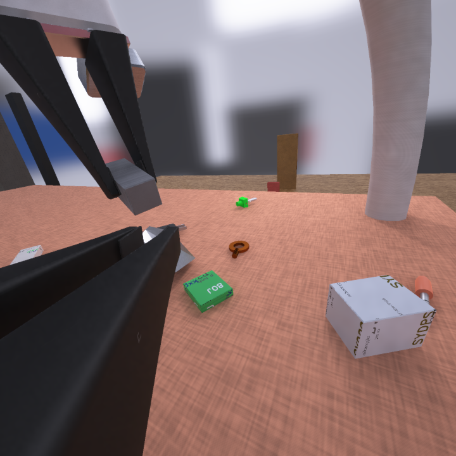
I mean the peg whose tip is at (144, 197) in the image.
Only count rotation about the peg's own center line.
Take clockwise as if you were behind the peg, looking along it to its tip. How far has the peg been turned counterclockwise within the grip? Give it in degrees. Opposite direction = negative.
-6
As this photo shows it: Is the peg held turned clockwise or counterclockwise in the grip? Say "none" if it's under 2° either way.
Counterclockwise
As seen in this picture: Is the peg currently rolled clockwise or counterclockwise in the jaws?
Counterclockwise
